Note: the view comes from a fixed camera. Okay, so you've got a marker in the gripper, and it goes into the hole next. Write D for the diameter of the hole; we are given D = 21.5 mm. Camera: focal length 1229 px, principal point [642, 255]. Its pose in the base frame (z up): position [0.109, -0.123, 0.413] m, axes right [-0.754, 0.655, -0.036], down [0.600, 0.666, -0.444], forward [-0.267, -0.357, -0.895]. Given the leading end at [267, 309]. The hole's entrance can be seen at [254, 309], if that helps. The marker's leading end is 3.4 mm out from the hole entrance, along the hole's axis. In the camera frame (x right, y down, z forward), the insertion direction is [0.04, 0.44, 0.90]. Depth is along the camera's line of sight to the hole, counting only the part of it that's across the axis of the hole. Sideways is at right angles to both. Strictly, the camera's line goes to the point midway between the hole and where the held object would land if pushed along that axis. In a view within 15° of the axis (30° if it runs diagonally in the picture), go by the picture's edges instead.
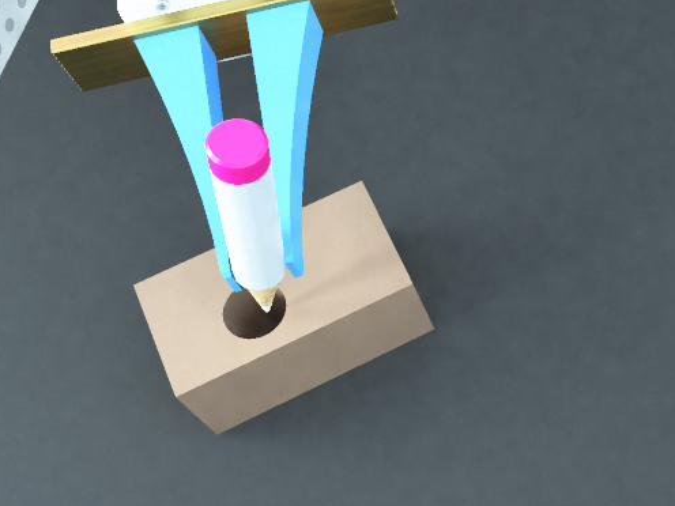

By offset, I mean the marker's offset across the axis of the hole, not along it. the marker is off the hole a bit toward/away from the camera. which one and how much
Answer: toward, 4.9 mm
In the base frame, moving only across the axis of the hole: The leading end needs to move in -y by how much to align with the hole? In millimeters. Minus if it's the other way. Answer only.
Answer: 4.9
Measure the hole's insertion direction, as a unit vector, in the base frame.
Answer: [0.00, 0.00, -1.00]
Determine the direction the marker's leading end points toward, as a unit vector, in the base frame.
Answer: [0.20, -0.09, -0.98]
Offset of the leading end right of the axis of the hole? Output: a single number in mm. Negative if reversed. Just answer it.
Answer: 3.2
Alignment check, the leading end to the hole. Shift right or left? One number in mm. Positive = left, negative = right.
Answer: 3.2
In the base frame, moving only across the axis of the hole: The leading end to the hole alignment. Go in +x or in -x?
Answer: +x
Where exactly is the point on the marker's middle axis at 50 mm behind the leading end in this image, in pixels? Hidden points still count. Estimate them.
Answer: [253, 233]
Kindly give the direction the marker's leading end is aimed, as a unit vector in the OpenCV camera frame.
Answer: [-0.18, 0.49, 0.85]
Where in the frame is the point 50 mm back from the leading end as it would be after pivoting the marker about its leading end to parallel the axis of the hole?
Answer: [215, 241]
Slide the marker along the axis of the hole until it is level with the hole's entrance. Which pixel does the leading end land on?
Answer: [270, 313]
